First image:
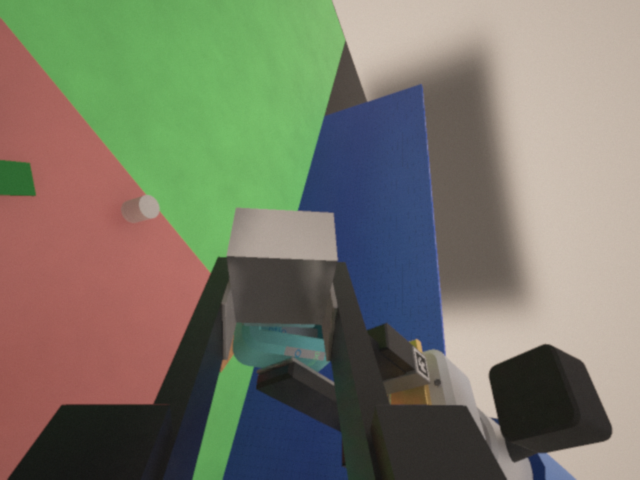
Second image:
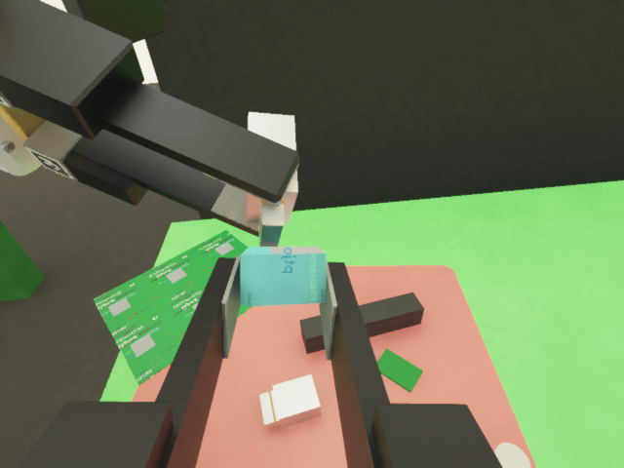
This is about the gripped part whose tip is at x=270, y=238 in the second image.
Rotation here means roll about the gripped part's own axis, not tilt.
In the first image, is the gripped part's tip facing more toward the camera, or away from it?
away
